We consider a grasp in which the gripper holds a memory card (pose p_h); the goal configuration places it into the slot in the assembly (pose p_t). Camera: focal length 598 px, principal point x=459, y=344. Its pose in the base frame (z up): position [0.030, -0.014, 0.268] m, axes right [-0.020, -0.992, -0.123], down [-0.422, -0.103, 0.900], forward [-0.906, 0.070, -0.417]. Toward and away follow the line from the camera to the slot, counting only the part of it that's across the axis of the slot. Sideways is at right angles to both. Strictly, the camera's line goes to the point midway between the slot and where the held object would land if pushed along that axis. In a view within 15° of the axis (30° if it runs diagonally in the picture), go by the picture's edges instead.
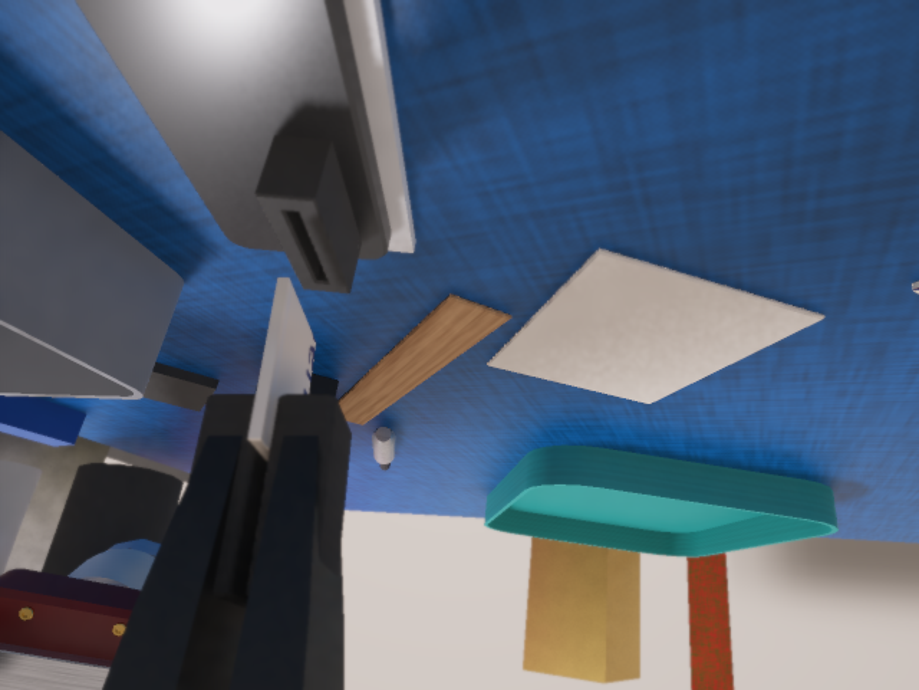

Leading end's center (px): x=298, y=311
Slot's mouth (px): x=307, y=250
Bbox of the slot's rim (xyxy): [283, 211, 327, 283]
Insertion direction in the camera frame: [0.12, -0.90, 0.42]
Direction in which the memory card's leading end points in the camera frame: [0.00, -0.87, 0.50]
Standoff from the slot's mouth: 10 mm
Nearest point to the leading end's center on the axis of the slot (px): x=296, y=294
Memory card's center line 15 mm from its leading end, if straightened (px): x=280, y=380
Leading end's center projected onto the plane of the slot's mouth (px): x=309, y=270

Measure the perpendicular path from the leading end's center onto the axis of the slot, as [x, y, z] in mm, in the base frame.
[7.5, -1.5, 0.0]

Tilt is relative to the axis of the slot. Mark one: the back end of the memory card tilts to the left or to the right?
right

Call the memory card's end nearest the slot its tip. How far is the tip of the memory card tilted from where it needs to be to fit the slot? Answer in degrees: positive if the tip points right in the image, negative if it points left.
-4.9°

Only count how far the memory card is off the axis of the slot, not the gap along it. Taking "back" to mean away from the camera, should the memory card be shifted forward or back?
forward

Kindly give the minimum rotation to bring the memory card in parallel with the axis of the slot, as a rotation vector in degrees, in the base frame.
[-7, -5, 0]

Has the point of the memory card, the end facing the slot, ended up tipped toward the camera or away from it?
Away from it

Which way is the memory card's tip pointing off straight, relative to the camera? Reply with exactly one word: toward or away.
away
